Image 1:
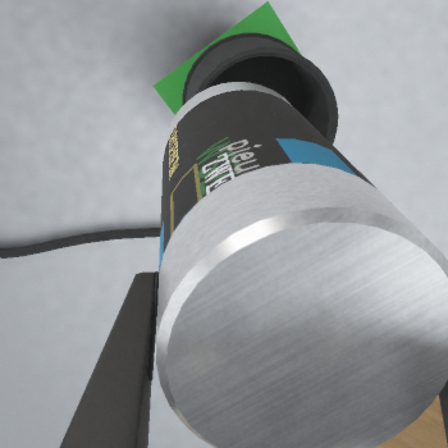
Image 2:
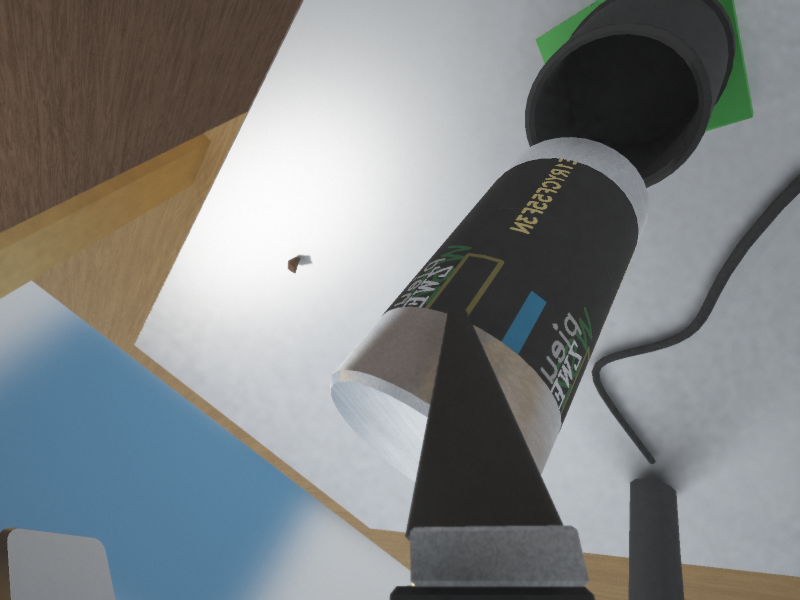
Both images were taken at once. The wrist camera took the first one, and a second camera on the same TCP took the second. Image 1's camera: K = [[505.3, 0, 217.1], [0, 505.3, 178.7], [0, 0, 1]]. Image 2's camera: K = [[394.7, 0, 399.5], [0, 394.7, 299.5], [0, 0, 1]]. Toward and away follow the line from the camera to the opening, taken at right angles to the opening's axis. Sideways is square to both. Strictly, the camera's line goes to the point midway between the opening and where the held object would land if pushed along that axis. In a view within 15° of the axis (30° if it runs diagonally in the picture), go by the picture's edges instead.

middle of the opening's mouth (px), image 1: [264, 125]
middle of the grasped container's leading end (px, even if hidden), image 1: [235, 153]
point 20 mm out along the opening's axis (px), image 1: [271, 135]
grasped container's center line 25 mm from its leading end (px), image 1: [243, 173]
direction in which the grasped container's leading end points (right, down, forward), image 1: [-0.09, -0.36, 0.93]
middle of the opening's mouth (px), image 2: [605, 121]
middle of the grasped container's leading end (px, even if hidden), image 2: [568, 204]
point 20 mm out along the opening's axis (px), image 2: [592, 141]
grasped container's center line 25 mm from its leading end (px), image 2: [548, 236]
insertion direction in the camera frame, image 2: [0.55, -0.66, 0.51]
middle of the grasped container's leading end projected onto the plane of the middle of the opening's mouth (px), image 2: [595, 160]
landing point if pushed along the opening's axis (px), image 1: [226, 128]

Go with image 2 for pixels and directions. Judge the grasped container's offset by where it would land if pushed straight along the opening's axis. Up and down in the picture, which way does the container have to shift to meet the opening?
Up

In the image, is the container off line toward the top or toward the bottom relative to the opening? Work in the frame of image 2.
Toward the bottom
